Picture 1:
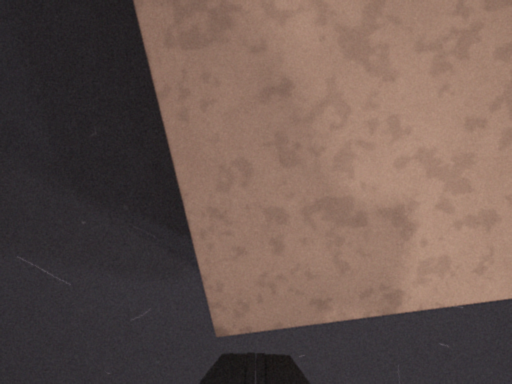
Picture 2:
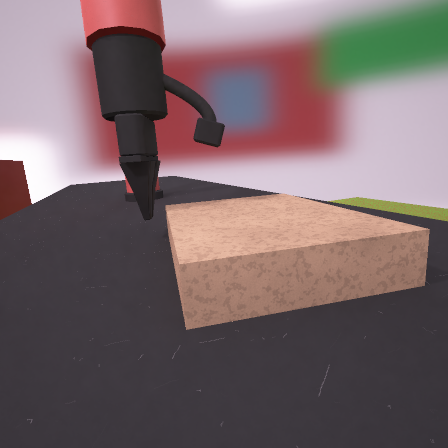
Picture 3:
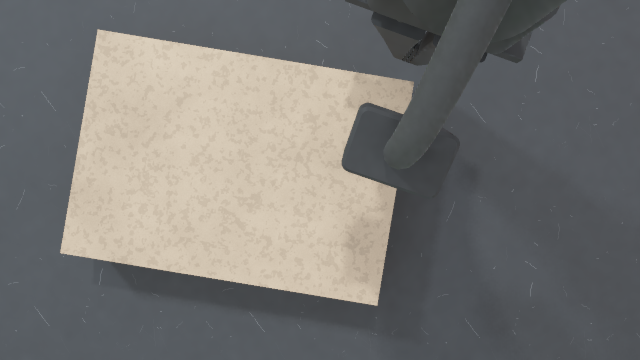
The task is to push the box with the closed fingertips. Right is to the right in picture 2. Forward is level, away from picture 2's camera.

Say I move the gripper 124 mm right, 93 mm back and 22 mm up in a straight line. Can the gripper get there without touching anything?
No.
